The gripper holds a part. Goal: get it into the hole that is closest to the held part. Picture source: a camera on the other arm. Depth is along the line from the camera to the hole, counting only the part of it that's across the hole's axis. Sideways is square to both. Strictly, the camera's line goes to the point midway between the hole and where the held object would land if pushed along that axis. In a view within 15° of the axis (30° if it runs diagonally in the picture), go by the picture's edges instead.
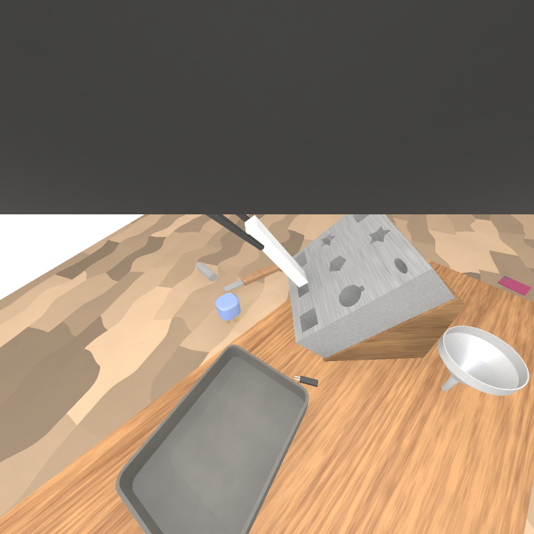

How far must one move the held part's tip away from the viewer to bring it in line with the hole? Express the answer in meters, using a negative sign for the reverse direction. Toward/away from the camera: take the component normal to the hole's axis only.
0.000
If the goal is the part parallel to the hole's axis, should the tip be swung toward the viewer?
Yes
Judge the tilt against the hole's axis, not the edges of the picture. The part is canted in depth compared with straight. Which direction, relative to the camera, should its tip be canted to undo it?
Toward the camera
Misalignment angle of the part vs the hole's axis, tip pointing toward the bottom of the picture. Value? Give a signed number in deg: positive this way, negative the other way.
+7
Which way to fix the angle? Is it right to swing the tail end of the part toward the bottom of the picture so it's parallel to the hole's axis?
Yes
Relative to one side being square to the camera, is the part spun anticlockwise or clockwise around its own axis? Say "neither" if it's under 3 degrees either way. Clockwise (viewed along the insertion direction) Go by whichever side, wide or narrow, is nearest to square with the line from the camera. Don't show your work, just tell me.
Clockwise
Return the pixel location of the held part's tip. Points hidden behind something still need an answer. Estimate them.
(301, 279)
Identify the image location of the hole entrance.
(302, 287)
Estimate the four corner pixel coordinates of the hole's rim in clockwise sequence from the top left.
(296, 284), (305, 277), (308, 291), (298, 297)
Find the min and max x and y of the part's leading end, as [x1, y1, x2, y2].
[295, 271, 308, 287]
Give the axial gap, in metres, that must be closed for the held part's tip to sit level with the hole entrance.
0.009 m
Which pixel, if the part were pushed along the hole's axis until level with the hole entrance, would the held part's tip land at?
(306, 282)
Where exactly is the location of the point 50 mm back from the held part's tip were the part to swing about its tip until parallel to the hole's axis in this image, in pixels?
(272, 256)
